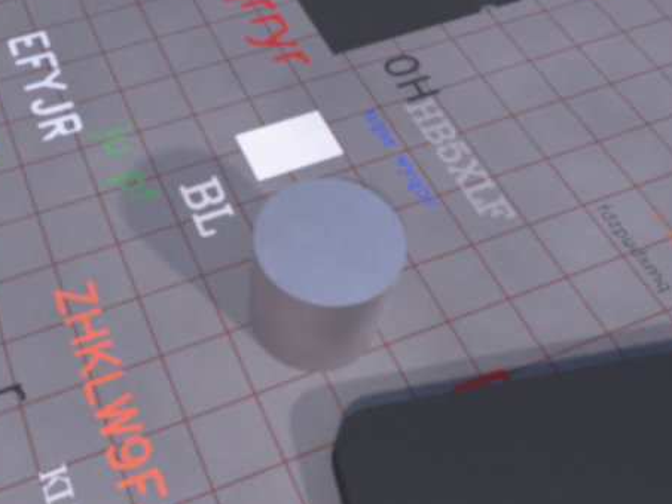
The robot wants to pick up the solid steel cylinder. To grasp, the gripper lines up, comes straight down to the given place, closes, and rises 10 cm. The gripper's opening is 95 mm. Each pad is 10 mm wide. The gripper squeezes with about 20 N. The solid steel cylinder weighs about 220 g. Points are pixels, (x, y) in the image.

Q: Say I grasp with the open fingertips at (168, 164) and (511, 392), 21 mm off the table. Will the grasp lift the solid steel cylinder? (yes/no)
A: yes
